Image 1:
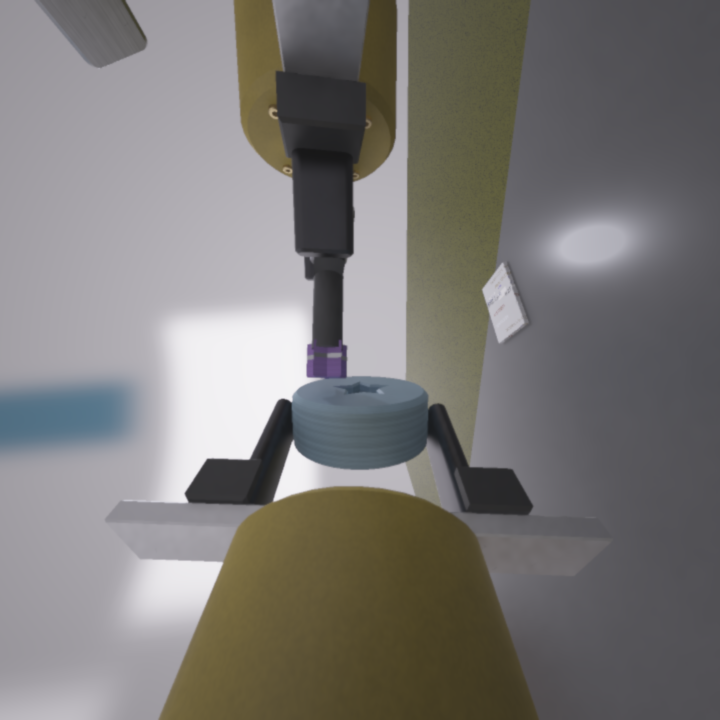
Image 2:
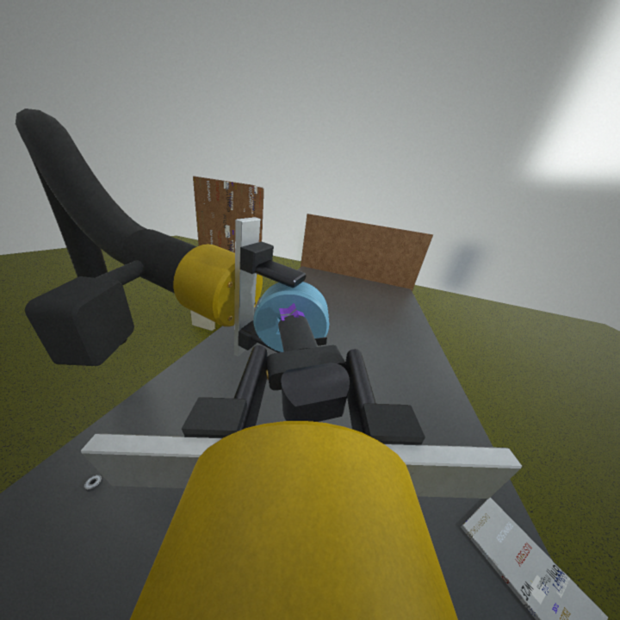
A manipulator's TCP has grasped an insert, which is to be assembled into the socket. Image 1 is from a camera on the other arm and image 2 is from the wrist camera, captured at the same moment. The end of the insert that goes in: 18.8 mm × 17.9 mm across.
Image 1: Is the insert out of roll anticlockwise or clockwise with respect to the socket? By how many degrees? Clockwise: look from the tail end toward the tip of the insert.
anticlockwise, 4.1 deg
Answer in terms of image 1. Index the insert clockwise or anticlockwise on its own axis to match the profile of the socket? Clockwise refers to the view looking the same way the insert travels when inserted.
clockwise
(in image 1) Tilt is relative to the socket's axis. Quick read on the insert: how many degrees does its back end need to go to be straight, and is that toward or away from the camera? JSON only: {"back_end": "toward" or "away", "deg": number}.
{"back_end": "toward", "deg": 15.1}
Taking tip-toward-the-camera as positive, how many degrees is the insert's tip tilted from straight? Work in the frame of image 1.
15.1 degrees
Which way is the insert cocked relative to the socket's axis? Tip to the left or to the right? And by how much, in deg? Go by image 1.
left, 1.4 deg
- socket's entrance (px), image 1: x=362, y=387
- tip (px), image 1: x=326, y=377
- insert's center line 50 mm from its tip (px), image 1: x=328, y=272
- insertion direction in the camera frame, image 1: [0.01, 0.99, 0.12]
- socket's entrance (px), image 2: x=290, y=327
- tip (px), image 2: x=290, y=313
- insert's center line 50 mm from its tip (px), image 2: x=305, y=362
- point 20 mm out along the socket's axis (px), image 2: x=287, y=343
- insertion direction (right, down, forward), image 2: [0.01, -0.50, 0.87]
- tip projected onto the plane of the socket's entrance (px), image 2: x=290, y=310
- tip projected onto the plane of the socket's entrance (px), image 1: x=326, y=389
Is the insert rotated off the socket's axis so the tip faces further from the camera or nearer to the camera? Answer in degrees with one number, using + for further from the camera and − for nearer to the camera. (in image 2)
-0.3
